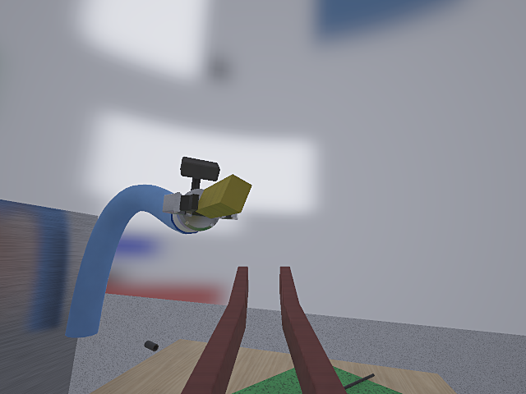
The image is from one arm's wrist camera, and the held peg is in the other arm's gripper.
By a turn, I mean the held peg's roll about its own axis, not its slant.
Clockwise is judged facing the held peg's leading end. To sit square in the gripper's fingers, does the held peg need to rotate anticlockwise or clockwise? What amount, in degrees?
anticlockwise, 19°

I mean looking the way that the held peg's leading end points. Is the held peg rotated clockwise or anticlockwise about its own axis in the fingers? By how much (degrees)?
anticlockwise, 19°
